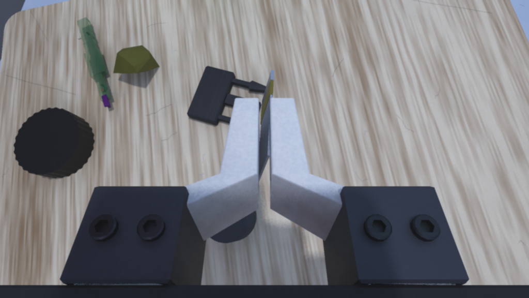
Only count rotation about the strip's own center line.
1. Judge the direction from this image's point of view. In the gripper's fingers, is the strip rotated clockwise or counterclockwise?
clockwise

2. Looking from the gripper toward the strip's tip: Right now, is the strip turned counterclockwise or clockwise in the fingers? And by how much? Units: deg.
clockwise, 12 degrees
